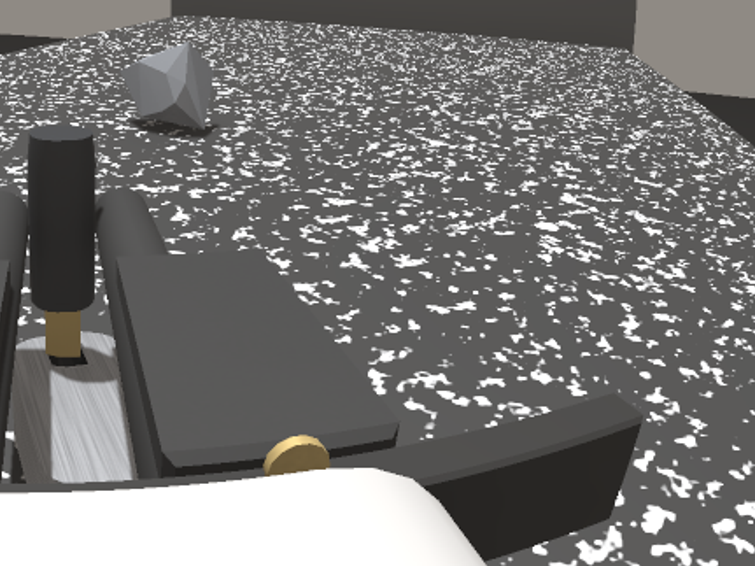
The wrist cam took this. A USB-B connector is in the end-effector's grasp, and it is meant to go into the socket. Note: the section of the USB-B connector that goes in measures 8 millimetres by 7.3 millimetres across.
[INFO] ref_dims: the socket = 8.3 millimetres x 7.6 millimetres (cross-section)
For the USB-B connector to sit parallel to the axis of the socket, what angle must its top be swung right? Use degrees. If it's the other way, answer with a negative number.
0
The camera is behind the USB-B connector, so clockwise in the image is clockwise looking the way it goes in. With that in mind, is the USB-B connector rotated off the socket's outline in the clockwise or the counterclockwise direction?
It's rotated off in the clockwise direction.
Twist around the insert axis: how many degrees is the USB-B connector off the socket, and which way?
11°, clockwise
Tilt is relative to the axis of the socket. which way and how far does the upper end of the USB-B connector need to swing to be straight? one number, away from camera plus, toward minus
+3°
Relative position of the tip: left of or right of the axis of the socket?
left
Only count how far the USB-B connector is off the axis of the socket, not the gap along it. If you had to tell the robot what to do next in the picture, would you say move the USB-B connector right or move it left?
I'd say move it right.
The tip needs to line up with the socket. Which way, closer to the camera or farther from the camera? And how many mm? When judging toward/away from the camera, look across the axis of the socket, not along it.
closer, 0.6 mm
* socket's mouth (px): (66, 356)
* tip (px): (63, 347)
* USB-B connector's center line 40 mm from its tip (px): (61, 174)
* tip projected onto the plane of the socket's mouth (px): (63, 355)
